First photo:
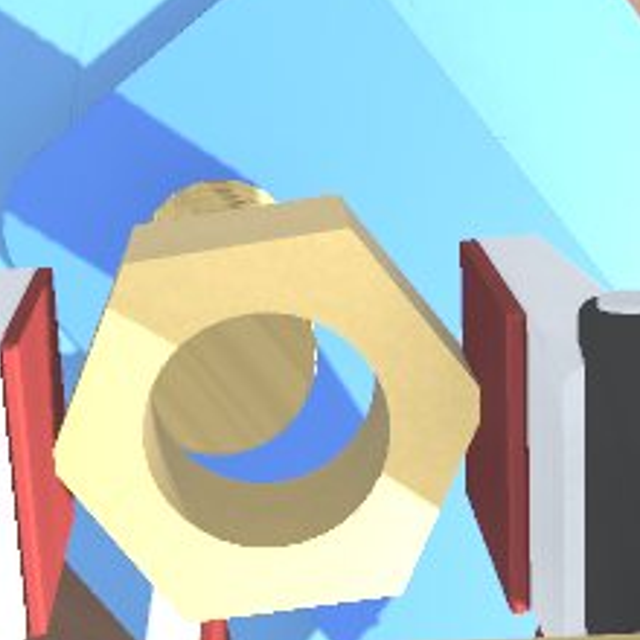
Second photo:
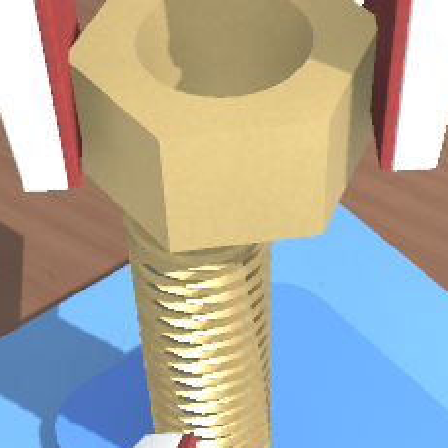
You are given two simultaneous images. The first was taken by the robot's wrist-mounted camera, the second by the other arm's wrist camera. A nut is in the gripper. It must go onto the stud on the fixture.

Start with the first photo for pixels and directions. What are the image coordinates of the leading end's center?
(262, 377)
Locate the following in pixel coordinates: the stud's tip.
(215, 363)
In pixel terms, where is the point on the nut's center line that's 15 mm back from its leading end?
(265, 425)
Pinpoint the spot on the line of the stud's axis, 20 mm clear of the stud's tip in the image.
(213, 424)
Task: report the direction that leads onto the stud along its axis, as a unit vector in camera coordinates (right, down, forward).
[0.08, -0.29, 0.95]
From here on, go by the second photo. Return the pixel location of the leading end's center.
(228, 156)
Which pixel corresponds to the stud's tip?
(197, 207)
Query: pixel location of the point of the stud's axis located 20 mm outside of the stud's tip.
(188, 79)
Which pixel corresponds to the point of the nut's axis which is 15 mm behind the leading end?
(224, 53)
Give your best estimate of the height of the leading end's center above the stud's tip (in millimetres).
8 mm
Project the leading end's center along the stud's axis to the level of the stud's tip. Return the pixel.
(229, 202)
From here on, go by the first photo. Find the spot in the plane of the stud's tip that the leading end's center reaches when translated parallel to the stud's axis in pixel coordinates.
(260, 356)
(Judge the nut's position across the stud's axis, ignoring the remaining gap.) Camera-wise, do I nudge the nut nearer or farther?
farther
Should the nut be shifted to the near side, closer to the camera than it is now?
No
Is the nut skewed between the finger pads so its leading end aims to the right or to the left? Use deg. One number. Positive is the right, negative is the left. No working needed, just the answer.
0
